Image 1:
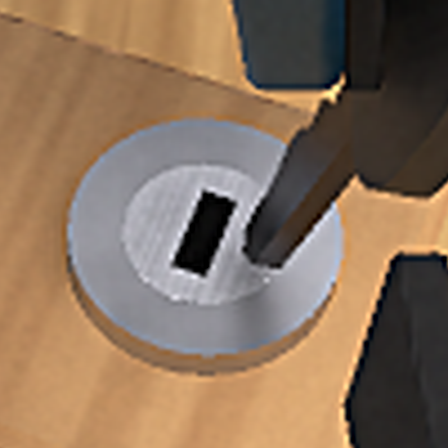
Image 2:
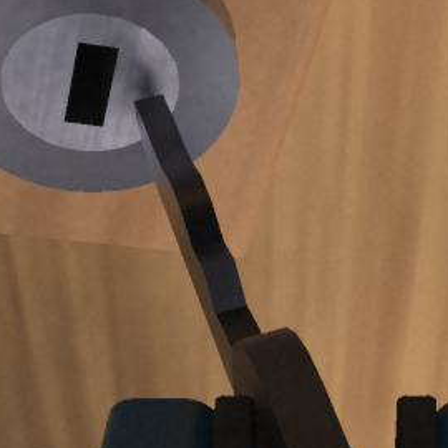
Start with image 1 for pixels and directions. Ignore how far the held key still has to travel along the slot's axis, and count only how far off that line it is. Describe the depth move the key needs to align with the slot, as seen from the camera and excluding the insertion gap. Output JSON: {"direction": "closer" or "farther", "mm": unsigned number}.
{"direction": "farther", "mm": 0.9}
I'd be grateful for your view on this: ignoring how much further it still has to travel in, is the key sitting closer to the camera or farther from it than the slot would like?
closer
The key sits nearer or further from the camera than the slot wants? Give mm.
Nearer, 0.9 mm.
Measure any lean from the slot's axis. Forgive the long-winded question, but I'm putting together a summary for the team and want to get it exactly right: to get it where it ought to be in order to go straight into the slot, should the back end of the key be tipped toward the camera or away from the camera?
Away
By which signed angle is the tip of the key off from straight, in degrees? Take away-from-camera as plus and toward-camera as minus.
+2°
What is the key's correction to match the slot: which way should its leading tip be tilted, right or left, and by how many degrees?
Right, 12 degrees
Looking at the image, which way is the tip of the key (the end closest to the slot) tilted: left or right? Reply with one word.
left
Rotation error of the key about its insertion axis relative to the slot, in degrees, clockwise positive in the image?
-17
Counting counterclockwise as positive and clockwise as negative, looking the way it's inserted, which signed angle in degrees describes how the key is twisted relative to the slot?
17°
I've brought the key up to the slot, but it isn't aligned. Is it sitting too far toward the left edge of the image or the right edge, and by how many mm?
The right edge, 4.1 mm
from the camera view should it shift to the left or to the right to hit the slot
to the left
